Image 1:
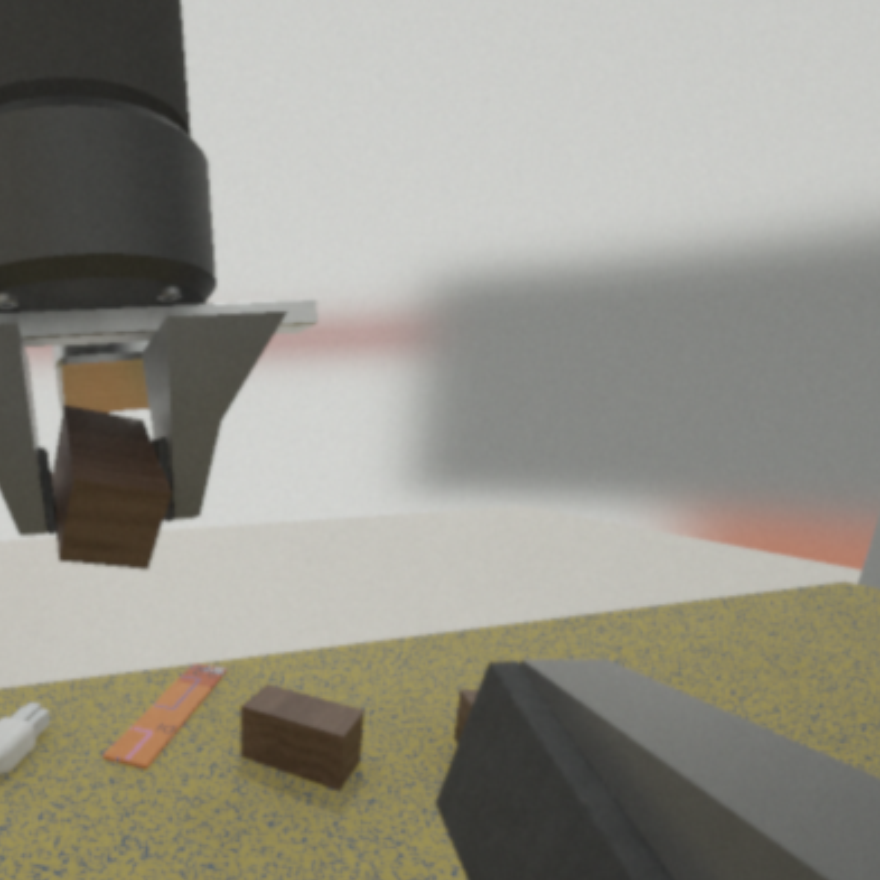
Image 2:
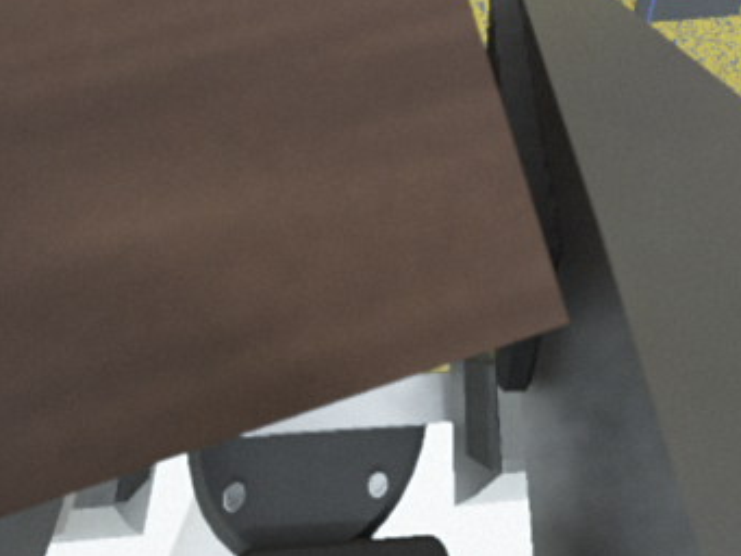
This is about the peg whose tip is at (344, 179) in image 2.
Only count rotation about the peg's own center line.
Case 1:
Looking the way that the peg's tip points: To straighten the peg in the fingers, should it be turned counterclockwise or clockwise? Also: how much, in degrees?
clockwise, 15.3°
